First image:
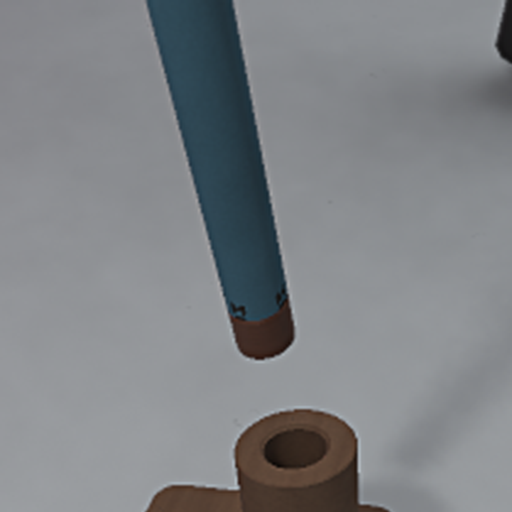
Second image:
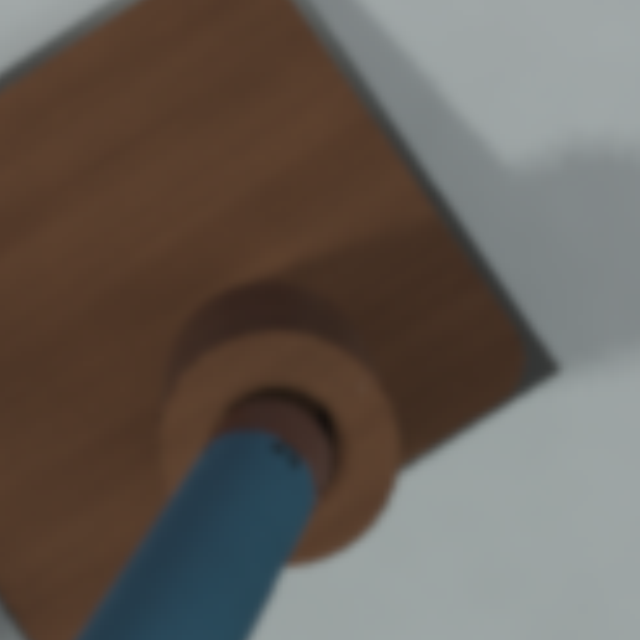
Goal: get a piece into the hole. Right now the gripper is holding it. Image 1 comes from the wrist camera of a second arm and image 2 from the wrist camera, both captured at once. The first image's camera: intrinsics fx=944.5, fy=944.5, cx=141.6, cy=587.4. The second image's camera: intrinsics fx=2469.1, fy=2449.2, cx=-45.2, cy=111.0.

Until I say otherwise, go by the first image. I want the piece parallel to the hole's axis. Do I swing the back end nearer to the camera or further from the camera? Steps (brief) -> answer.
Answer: If it were straight, the piece would be seen about 57° from end-on
It's seen about 46° from end-on
Its back end leans 57 - 46 = 11° nearer to the camera, so its leading end points further from the camera
Final answer: Further
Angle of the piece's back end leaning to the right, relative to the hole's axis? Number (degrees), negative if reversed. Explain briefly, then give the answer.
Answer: Leading end at (266, 340)
50 mm back along its center line: (221, 141)
If it were straight, that would be at (242, 107)
The difference has a component of 23.7 px to the left
At about 5.55 px/mm, that's 23.7 / 5.55 = 4.3 mm
Its back end leans asin(4.3 / 50) = 5° that way, so its leading end points to the right
Final answer: -5
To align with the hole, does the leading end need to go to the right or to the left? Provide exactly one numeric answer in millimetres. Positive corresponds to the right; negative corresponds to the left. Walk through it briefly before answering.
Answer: Leading end at (266, 340), hole at (294, 445)
Gap along the axis ≈ 28.2 mm
Pushed straight in, it lands at (276, 440)
Its miss has a component of 17.9 px to the left
Scale that way ≈ 4.17 px/mm
Offset = 17.9 / 4.17 = 4.3 mm
Final answer: 4.3
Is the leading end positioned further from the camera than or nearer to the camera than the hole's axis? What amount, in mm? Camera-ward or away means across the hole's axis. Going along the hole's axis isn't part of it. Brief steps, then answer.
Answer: Leading end at (266, 340), hole at (294, 445)
Gap along the axis ≈ 28.2 mm
Pushed straight in, it lands at (276, 440)
Its miss has a component of 7.8 px further from the camera
Scale that way ≈ 2.59 px/mm
Offset = 7.8 / 2.59 = 3.0 mm
Final answer: Further, 3.0 mm
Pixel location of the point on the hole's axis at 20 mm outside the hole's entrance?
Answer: (289, 376)
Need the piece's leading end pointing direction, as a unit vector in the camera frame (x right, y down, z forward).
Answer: [0.27, 0.50, 0.82]
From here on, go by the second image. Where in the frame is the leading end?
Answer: (272, 454)
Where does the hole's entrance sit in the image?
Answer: (278, 450)
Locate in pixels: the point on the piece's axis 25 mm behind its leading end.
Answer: (230, 528)
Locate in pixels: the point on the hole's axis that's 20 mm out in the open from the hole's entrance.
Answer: (284, 483)
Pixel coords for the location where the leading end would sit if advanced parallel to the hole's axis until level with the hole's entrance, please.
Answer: (266, 409)
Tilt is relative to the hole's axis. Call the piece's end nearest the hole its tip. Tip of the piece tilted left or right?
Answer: Right
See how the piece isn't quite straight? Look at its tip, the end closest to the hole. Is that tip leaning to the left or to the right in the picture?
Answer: Right
